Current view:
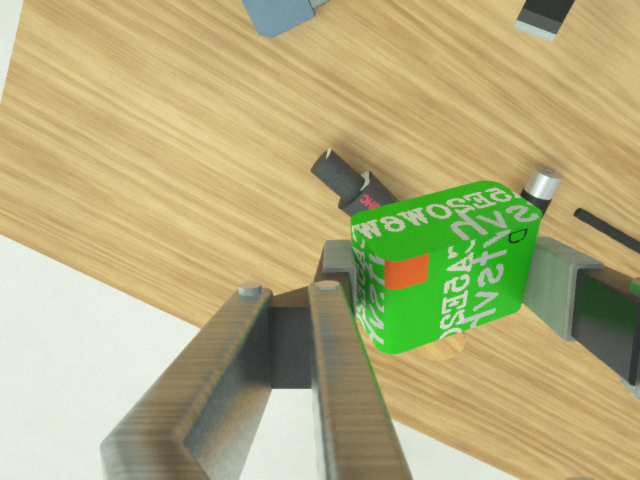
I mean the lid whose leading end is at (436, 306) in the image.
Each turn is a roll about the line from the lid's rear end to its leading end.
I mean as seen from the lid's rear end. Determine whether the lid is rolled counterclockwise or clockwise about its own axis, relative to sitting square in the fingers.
counterclockwise

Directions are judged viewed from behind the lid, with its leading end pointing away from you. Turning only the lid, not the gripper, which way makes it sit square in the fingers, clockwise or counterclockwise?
clockwise
